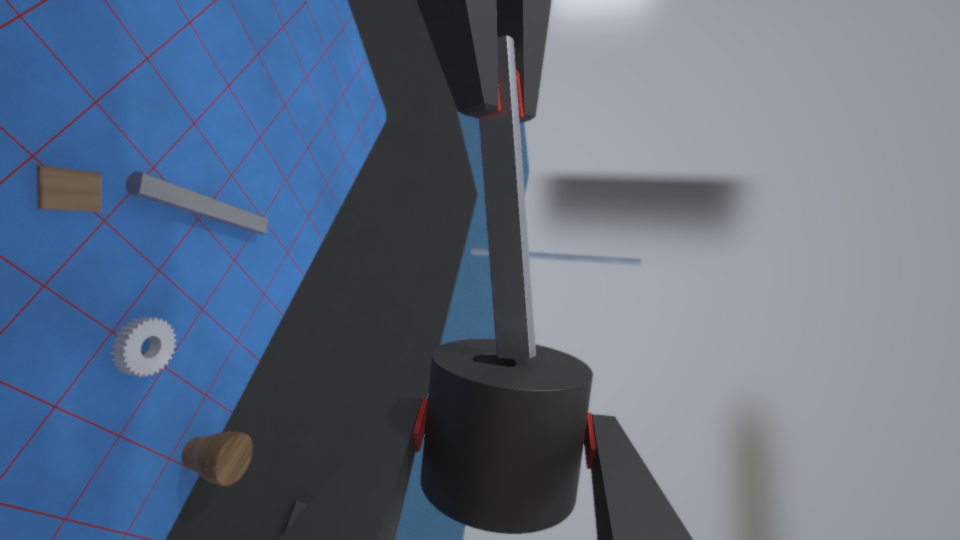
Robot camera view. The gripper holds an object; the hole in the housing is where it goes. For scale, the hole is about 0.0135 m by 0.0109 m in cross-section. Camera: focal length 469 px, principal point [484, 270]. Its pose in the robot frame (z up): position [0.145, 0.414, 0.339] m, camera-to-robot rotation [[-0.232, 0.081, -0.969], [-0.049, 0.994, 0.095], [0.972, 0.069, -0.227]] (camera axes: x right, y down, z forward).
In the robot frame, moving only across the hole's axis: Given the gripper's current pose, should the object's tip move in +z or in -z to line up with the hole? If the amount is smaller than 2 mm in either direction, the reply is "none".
-z
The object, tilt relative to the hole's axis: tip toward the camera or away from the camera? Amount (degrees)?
toward, 1°
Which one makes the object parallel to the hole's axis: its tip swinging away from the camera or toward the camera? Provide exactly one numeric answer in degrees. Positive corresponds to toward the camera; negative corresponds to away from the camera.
-1
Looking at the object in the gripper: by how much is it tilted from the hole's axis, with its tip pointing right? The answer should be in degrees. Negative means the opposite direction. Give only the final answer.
+11
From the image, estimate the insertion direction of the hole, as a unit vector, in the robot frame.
[0.00, 1.00, -0.06]
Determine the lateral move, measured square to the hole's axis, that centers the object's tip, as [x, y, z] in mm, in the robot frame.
[2.9, -0.4, -6.1]
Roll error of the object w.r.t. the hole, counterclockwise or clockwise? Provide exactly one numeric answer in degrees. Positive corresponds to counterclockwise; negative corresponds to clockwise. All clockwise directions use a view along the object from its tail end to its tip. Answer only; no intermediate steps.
-9
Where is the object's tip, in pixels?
[516, 355]
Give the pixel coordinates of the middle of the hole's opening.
[494, 360]
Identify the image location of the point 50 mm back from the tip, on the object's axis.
[504, 192]
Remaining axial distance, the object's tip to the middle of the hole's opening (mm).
1.9 mm
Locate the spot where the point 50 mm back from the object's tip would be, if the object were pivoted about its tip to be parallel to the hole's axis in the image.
[535, 192]
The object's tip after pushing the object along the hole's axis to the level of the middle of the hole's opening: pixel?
[515, 361]
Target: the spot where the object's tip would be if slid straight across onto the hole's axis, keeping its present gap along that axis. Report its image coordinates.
[495, 354]
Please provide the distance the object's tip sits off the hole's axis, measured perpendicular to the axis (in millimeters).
6.8 mm
